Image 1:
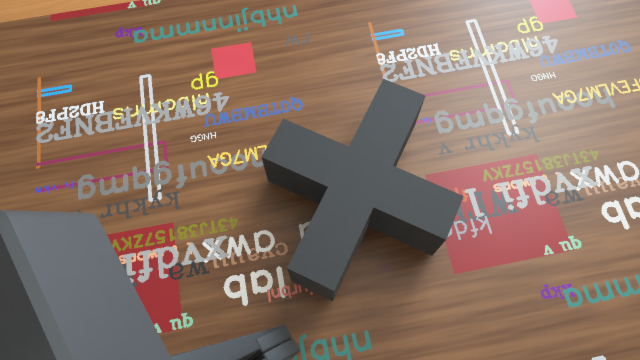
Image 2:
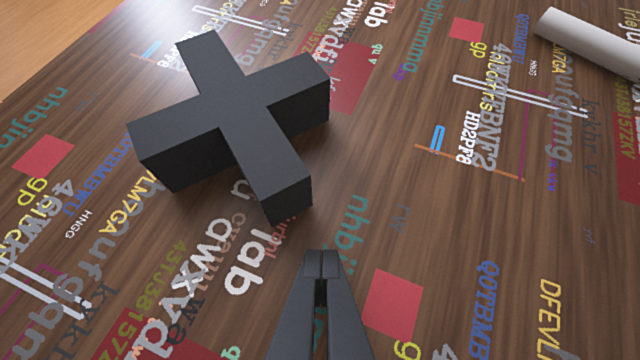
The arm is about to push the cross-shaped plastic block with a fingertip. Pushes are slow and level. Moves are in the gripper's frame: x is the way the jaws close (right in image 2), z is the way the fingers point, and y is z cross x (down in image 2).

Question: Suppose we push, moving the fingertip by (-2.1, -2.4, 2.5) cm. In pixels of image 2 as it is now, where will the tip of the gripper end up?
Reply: (277, 187)

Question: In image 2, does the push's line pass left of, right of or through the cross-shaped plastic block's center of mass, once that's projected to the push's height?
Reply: Through it

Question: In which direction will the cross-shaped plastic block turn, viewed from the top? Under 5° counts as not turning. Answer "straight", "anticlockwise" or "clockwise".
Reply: straight

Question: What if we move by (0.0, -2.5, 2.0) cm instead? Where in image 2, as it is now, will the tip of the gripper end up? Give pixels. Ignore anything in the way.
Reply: (322, 189)

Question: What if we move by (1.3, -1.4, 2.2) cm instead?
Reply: (350, 209)

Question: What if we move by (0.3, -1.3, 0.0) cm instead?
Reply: (330, 235)

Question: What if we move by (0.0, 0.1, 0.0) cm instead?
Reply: (321, 264)
